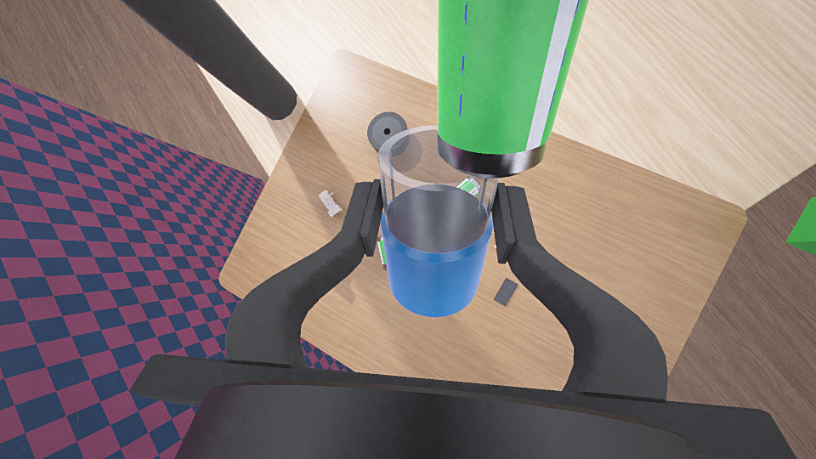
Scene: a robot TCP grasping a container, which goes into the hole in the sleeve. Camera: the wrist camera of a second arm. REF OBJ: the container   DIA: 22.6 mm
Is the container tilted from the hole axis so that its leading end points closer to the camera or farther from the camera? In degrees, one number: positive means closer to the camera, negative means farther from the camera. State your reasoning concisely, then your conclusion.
Leading end at (488, 155)
20 mm back along its center line: (502, 52)
If it were straight, that would be at (507, 53)
The difference has a component of 1.4 px farther from the camera
At about 1.6 px/mm, that's 1.4 / 1.6 = 0.9 mm
Its tail end leans asin(0.9 / 20) = 3° that way, so its leading end points closer to the camera
Answer: 3
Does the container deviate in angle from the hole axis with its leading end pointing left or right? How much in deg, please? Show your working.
Leading end at (488, 155)
20 mm back along its center line: (502, 52)
If it were straight, that would be at (507, 53)
The difference has a component of 4.9 px left
At about 5.93 px/mm, that's 4.9 / 5.93 = 0.8 mm
Its tail end leans asin(0.8 / 20) = 2° that way, so its leading end points right
Answer: right, 2°
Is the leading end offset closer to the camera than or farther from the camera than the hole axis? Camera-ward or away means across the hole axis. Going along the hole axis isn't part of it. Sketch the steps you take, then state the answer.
Leading end at (488, 155), hole at (439, 153)
Gap along the axis ≈ 2.1 mm
Pushed straight in, it lands at (486, 163)
Its miss has a component of 7.2 px closer to the camera
Scale that way ≈ 2.27 px/mm
Offset = 7.2 / 2.27 = 3.2 mm
Answer: closer
